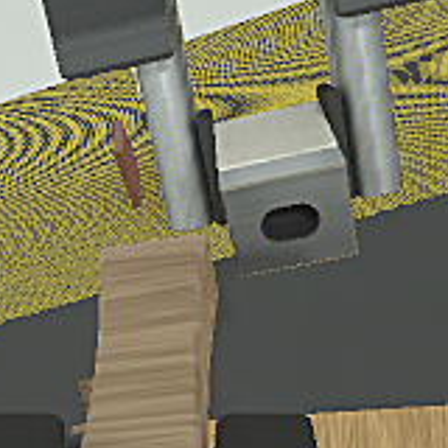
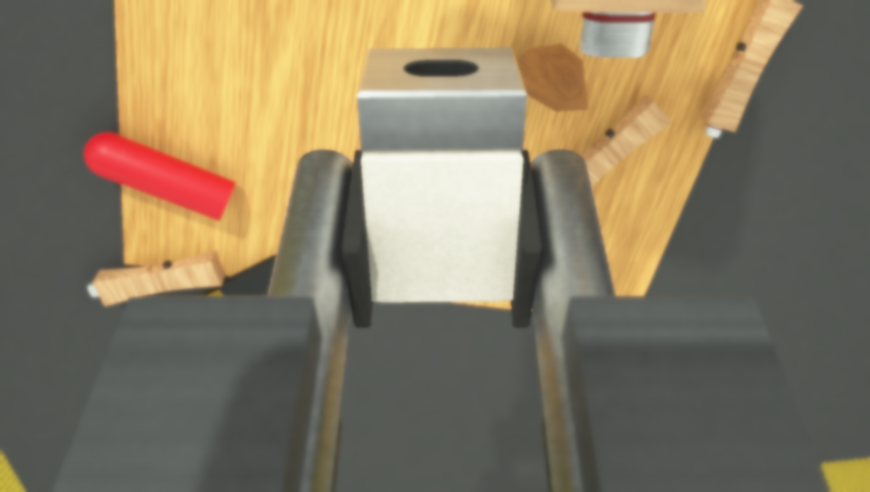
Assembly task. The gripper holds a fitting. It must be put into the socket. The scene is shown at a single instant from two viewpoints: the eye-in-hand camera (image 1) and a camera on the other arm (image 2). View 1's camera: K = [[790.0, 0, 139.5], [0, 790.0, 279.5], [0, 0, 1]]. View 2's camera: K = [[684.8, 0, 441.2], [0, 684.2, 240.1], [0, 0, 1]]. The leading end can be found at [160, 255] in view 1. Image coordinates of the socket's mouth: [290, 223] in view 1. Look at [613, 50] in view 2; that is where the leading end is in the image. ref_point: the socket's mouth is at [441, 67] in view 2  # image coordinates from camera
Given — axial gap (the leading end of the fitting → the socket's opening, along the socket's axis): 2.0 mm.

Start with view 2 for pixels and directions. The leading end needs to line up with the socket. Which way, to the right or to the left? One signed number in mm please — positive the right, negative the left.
-20.4
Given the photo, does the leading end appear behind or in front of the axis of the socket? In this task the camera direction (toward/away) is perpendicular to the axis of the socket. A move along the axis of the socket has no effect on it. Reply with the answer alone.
Behind
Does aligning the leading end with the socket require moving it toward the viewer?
Yes
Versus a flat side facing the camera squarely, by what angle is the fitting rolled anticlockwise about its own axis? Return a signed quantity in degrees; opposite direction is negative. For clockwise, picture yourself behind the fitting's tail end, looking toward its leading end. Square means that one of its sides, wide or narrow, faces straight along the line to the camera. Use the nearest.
12
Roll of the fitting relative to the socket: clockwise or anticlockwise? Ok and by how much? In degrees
Clockwise, 3°
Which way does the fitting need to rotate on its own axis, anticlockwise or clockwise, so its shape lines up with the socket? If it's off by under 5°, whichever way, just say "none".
none
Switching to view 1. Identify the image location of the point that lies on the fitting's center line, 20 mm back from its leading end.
[156, 327]
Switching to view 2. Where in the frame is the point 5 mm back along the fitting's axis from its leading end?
[619, 7]
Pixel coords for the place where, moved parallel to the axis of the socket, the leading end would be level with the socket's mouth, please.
[611, 66]
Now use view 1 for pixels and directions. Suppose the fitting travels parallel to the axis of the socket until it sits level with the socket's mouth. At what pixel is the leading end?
[161, 249]
